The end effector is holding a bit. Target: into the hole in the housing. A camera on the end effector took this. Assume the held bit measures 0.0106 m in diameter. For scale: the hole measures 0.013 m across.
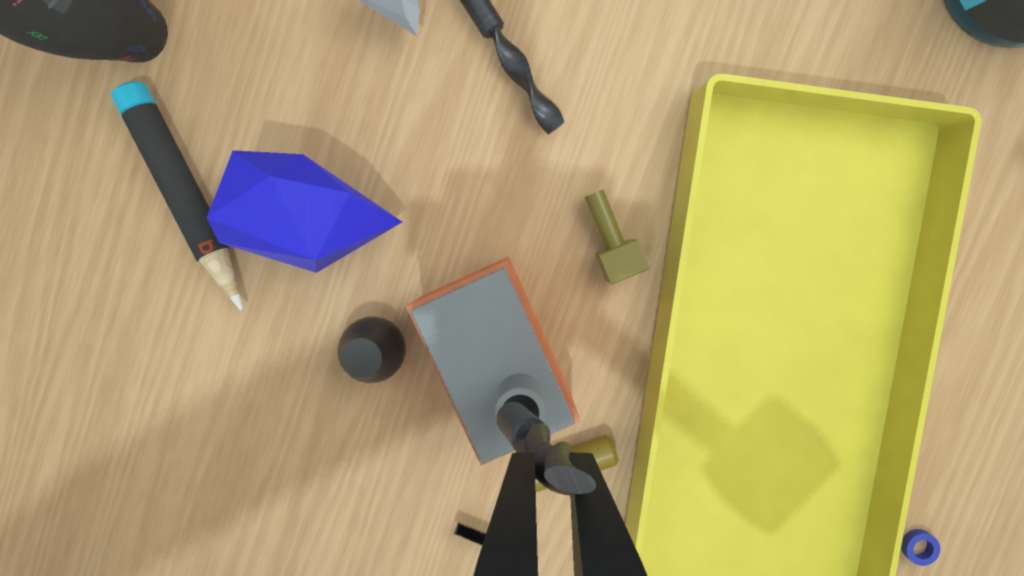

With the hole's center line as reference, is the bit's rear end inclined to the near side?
Yes

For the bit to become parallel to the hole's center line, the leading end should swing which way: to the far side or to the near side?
Near side

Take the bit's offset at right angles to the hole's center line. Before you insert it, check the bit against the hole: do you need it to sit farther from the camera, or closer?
Farther

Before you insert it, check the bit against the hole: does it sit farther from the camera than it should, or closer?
Closer

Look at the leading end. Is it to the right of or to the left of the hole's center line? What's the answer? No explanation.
Left

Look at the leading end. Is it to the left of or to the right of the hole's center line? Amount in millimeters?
2.6 mm left

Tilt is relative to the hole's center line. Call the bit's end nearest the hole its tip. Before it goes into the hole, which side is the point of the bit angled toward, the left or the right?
It's angled toward the left.

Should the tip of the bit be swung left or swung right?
It should be swung right.

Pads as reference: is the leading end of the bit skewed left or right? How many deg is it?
8° left

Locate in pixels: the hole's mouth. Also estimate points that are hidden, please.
(520, 413)

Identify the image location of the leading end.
(512, 418)

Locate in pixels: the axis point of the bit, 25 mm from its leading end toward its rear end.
(523, 430)

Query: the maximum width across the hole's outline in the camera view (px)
38

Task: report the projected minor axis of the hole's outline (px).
37

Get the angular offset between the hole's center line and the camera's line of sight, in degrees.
15

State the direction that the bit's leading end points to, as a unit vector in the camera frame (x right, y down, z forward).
[-0.13, 0.06, 0.99]

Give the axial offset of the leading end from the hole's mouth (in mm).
11.7

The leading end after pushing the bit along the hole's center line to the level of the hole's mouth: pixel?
(512, 408)
